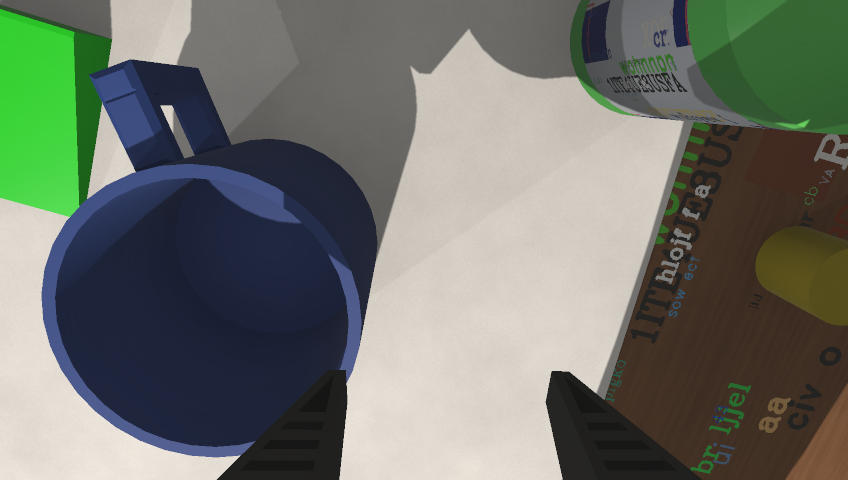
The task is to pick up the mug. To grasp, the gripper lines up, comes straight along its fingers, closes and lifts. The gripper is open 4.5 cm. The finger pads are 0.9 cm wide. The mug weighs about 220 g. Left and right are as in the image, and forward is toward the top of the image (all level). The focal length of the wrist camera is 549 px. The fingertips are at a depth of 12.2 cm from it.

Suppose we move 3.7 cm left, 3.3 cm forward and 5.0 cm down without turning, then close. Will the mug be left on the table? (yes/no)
no
